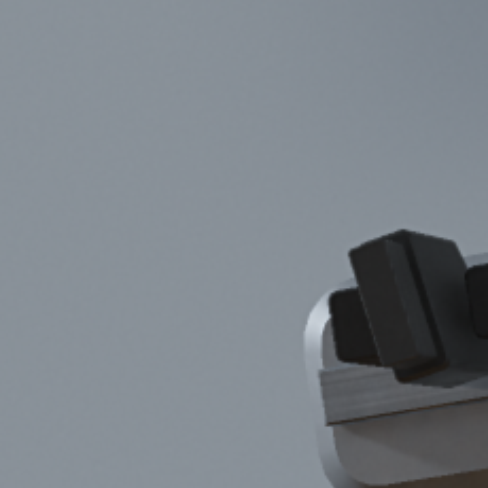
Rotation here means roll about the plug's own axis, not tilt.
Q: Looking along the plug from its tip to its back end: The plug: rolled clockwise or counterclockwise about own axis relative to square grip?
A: Counterclockwise
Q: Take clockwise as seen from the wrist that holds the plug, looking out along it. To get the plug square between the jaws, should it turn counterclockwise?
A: Yes
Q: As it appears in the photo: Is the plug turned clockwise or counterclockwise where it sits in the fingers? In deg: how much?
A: Counterclockwise, 9°
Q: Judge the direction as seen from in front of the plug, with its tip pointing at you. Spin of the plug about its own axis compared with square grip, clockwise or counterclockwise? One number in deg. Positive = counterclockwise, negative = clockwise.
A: 9
